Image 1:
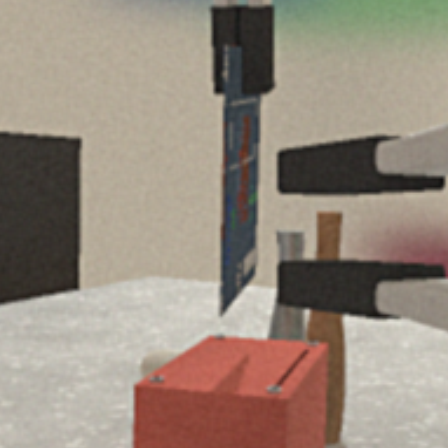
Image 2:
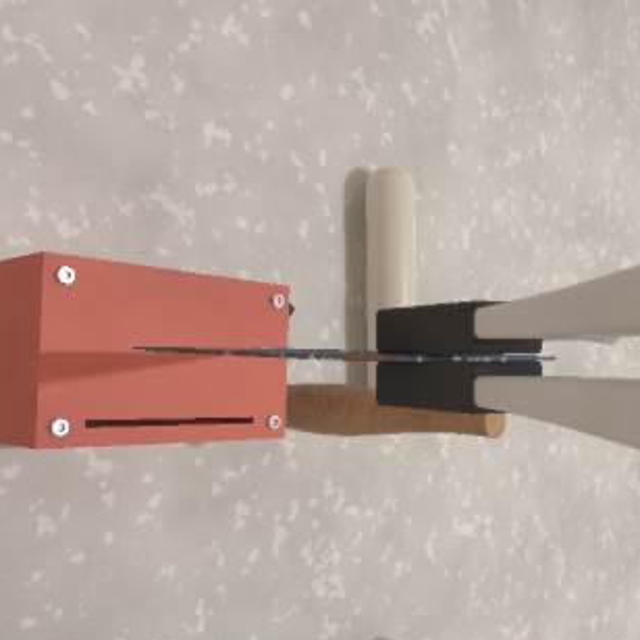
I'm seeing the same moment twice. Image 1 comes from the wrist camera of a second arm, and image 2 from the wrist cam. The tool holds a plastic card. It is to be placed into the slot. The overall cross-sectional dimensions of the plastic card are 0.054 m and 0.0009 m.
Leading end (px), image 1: [239, 294]
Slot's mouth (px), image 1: [293, 366]
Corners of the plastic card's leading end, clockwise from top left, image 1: [252, 275], [255, 276], [223, 315], [220, 315]
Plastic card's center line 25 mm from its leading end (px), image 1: [241, 225]
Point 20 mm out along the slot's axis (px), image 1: [295, 310]
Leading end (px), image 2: [230, 349]
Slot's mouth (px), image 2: [176, 421]
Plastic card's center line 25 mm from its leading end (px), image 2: [281, 351]
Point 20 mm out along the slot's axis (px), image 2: [217, 426]
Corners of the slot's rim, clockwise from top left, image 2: [86, 420], [252, 417], [252, 423], [86, 427]
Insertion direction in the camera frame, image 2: [-0.73, 0.00, 0.68]
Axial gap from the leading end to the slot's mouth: 25 mm
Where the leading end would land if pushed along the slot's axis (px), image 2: [179, 350]
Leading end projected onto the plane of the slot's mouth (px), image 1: [237, 361]
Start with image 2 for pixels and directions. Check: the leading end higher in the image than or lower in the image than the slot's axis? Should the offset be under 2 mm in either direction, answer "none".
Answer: Higher
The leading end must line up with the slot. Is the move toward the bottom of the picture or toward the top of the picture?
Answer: Down
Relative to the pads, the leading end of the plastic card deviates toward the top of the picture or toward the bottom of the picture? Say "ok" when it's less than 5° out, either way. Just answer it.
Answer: ok
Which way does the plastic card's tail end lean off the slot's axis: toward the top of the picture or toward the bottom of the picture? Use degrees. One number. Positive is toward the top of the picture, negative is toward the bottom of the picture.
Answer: -2
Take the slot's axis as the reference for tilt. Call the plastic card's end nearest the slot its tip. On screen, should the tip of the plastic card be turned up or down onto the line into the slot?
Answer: down
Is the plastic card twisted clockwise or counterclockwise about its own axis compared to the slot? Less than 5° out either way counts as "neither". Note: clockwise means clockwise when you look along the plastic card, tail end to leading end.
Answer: neither
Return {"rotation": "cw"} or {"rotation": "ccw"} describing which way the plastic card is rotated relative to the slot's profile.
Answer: {"rotation": "ccw"}
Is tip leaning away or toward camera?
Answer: away
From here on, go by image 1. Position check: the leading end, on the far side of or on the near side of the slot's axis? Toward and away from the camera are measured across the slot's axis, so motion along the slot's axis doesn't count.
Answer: Far side
